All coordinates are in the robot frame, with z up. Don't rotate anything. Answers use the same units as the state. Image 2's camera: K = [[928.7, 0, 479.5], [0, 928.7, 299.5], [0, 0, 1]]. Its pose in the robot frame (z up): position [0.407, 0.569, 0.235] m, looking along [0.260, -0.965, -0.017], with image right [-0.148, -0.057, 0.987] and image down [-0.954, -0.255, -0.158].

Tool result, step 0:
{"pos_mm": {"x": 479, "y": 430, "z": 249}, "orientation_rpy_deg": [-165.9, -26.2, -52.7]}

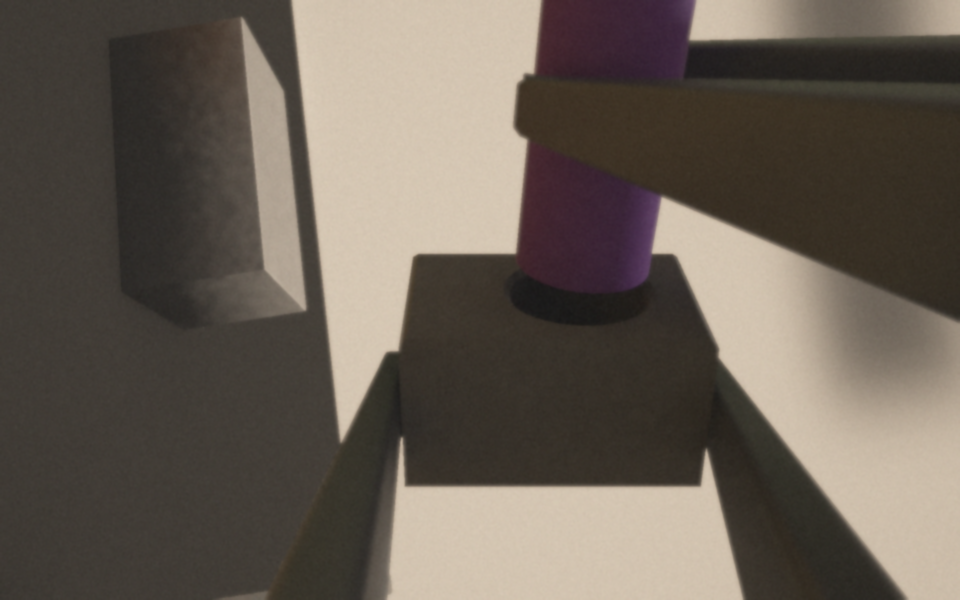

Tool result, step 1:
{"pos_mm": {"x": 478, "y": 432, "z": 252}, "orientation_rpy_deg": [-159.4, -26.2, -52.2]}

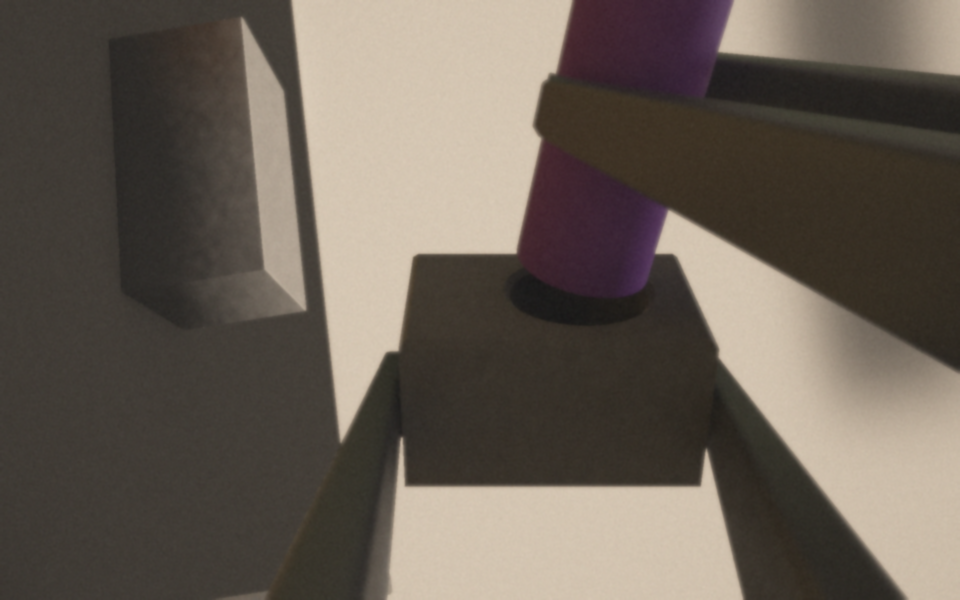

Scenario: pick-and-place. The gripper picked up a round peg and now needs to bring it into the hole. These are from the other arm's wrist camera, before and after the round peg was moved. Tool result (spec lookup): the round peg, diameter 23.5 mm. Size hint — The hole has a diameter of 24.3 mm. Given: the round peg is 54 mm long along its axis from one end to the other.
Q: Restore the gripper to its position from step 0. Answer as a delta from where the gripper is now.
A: {"x": 1, "y": -2, "z": -3}
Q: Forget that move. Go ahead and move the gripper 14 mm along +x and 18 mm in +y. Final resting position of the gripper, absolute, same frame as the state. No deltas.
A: {"x": 492, "y": 450, "z": 252}
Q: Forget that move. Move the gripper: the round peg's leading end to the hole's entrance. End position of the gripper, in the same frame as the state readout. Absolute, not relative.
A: {"x": 473, "y": 431, "z": 251}
